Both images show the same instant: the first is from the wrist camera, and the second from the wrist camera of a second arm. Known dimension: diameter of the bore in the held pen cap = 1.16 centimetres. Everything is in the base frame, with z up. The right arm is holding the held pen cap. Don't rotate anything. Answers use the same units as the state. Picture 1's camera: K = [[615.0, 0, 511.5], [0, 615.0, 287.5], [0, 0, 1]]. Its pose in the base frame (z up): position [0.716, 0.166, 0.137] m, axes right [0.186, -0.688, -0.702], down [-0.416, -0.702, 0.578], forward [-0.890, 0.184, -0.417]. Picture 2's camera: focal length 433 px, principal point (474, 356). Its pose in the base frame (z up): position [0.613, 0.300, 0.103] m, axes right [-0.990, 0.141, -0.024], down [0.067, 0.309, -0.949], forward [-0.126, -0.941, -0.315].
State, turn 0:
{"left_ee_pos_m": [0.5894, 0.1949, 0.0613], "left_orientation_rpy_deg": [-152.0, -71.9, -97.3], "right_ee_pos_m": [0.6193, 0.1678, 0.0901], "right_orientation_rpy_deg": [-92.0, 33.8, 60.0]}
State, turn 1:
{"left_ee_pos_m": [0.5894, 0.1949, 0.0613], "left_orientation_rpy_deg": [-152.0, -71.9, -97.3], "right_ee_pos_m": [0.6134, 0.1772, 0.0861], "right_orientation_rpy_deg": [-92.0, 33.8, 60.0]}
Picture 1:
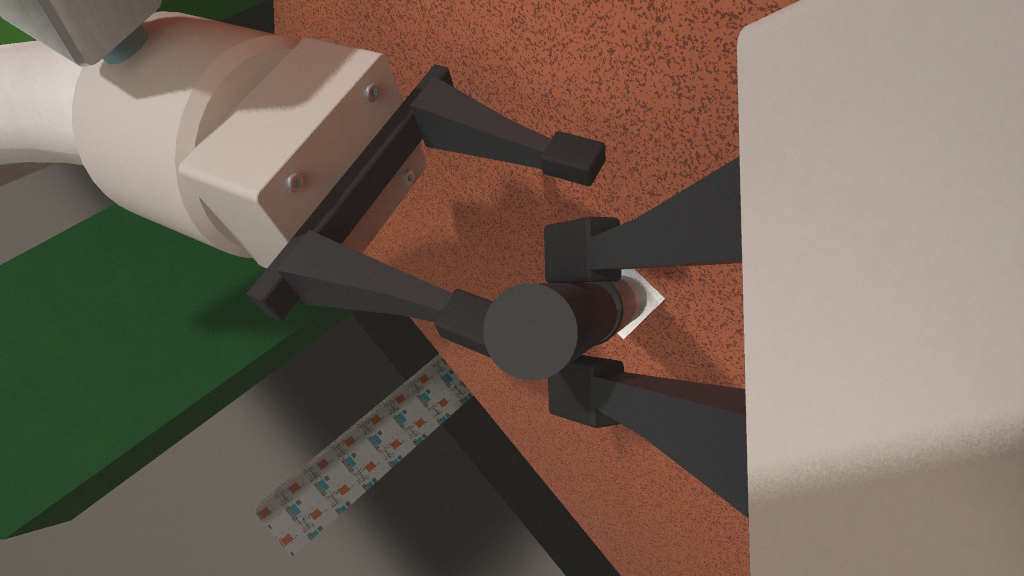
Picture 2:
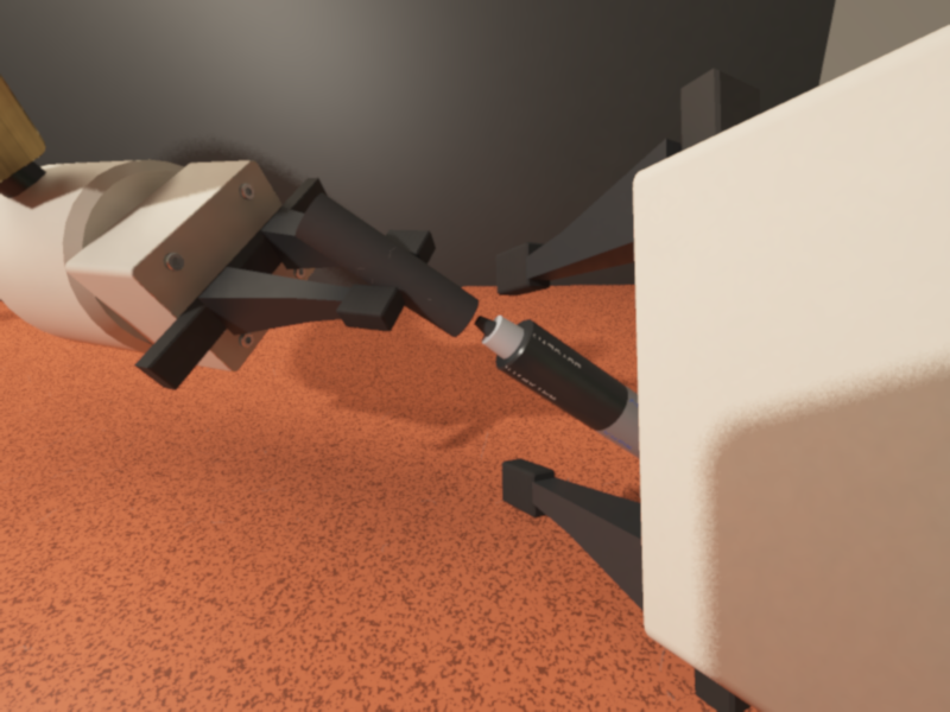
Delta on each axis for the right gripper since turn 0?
[-0.0059, 0.0094, -0.0040]
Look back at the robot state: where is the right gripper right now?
[0.6134, 0.1772, 0.0861]
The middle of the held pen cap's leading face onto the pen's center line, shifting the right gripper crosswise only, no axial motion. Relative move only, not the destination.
[-0.0010, 0.0017, 0.0014]
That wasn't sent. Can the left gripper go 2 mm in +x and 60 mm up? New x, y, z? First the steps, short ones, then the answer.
Now at [0.5894, 0.1949, 0.0613]
Move by [0.0020, 0.0000, 0.0600]
x: 0.5894 + 0.0020 = 0.5914
y: 0.1949 + 0.0000 = 0.1949
z: 0.0613 + 0.0600 = 0.1213
So: [0.5914, 0.1949, 0.1213]
